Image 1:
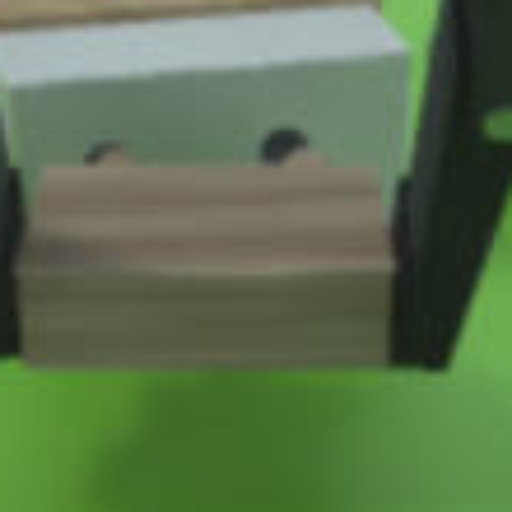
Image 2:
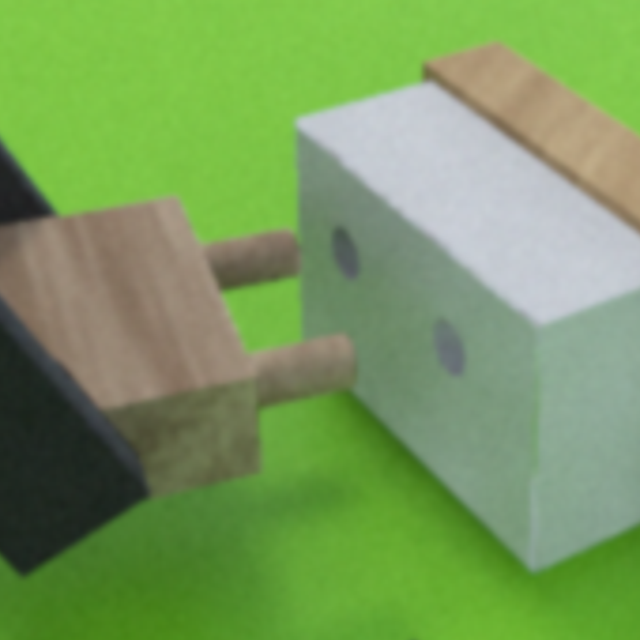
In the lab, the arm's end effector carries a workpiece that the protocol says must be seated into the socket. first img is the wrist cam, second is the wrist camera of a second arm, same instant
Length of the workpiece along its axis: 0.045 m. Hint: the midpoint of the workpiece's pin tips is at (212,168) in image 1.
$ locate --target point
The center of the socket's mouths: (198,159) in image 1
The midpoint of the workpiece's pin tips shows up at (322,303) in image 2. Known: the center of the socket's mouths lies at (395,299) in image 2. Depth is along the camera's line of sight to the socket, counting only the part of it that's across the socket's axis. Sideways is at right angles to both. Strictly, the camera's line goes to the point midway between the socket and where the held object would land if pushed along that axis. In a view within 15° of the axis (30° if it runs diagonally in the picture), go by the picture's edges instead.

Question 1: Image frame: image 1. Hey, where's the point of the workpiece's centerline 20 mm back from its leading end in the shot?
(209,230)
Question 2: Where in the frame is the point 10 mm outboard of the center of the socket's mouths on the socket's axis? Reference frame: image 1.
(211,185)
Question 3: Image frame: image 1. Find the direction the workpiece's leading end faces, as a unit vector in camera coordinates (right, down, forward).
[0.01, -0.47, 0.88]
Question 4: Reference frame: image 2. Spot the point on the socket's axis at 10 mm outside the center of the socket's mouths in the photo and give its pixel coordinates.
(330,321)
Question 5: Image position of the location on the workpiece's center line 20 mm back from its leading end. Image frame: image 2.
(170,334)
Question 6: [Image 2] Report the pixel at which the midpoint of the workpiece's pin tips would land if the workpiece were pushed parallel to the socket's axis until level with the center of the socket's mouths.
(394,278)
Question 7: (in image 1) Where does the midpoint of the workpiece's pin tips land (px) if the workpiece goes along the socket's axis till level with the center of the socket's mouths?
(197,140)
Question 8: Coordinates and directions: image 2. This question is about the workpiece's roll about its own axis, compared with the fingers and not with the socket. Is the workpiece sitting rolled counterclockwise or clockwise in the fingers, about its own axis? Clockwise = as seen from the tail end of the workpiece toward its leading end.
Counterclockwise
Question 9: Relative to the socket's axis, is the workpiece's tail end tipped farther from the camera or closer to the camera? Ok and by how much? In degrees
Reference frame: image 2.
11° farther
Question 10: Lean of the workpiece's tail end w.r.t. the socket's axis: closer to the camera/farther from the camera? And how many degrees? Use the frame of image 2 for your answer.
11° farther
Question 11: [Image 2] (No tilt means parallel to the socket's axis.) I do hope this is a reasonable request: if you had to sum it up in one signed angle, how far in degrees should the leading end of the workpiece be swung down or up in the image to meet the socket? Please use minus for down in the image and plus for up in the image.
+8°
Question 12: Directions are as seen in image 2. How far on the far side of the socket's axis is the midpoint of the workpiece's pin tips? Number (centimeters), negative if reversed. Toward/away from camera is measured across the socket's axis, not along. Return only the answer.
-0.2
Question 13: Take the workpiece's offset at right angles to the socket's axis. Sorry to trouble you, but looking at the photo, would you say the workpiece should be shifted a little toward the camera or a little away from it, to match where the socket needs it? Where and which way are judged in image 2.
away
